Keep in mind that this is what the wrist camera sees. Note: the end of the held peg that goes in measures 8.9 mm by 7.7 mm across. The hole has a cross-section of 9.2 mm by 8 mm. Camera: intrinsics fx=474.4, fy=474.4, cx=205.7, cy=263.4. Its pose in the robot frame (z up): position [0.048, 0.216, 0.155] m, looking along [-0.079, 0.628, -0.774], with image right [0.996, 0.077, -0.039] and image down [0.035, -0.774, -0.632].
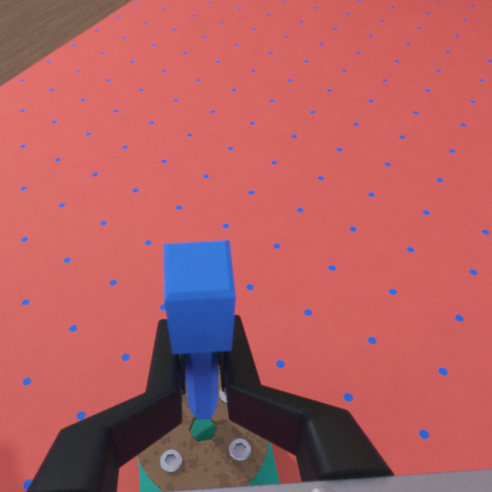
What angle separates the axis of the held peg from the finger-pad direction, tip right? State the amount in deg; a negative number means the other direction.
-1
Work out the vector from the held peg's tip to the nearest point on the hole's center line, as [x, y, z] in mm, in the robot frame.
[-0.1, -3.4, 0.0]
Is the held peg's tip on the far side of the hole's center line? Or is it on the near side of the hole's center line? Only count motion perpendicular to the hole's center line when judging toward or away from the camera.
Far side
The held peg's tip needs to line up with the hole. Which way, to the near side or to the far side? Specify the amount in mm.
Near side, 3.3 mm
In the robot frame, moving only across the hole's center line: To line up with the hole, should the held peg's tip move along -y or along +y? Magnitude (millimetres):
-y, 3.4 mm
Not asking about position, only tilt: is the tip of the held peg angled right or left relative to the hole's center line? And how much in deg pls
Left, 1°
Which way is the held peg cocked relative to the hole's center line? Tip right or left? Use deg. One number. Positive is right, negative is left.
-1
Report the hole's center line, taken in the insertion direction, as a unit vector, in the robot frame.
[0.00, 0.00, -1.00]
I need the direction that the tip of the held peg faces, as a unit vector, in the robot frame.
[-0.04, 0.07, -1.00]
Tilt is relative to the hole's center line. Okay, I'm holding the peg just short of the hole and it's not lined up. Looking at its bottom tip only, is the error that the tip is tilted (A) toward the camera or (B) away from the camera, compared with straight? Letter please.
B
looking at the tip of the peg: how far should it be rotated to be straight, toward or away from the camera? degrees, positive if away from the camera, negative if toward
-5°
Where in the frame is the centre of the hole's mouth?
[203, 427]
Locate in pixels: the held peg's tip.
[203, 407]
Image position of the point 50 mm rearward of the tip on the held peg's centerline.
[200, 336]
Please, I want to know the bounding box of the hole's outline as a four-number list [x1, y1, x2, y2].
[189, 414, 216, 440]
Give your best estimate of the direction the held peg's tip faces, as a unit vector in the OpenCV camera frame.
[0.01, 0.57, 0.82]
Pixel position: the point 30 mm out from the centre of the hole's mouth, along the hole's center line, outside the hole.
[198, 387]
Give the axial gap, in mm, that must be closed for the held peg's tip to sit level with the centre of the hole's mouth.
8.5 mm
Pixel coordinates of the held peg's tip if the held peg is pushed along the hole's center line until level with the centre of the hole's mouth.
[204, 417]
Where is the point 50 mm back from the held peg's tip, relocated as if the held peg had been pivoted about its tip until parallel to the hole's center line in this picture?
[193, 321]
